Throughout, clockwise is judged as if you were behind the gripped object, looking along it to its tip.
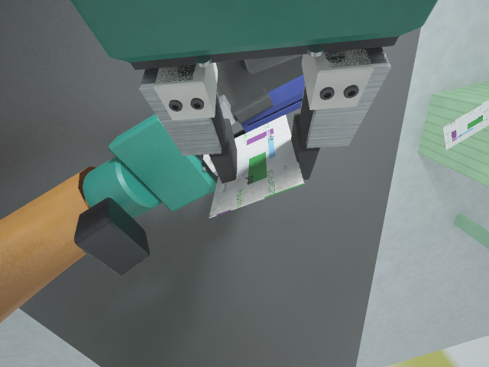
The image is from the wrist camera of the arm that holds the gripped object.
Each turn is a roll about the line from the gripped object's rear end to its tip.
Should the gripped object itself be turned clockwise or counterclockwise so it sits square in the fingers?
Clockwise
